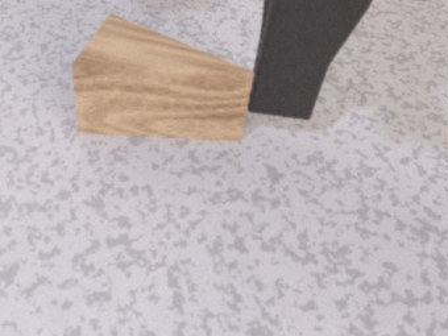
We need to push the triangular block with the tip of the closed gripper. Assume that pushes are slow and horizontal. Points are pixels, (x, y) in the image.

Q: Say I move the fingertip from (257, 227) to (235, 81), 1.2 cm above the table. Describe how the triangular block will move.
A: It slides, and turns counterclockwise by about 45° (seen from above).
